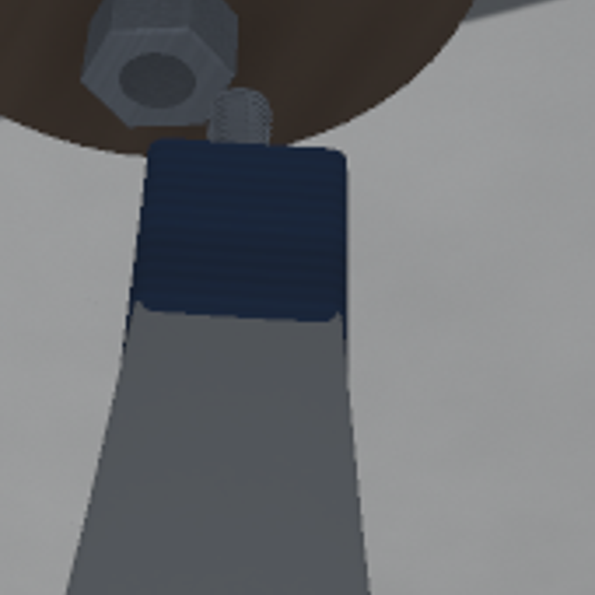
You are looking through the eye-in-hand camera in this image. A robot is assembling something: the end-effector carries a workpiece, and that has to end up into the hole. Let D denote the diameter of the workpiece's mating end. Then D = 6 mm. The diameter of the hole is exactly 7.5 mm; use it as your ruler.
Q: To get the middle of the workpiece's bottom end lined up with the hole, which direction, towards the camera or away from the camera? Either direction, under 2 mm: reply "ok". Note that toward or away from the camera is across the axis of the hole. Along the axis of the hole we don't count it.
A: ok
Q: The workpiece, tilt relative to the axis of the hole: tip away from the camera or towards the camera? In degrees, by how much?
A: 0 deg
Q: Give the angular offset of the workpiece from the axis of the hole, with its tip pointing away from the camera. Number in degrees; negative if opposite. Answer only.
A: 0
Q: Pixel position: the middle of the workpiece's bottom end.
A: (240, 108)
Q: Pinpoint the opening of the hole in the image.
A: (157, 81)
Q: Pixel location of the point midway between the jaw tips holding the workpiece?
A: (238, 263)
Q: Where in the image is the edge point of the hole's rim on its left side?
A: (119, 77)
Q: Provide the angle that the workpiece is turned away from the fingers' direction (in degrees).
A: 1 deg
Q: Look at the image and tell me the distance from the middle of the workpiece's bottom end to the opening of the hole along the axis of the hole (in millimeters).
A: 2.5 mm
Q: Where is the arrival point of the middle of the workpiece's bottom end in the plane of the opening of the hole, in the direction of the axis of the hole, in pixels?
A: (241, 90)
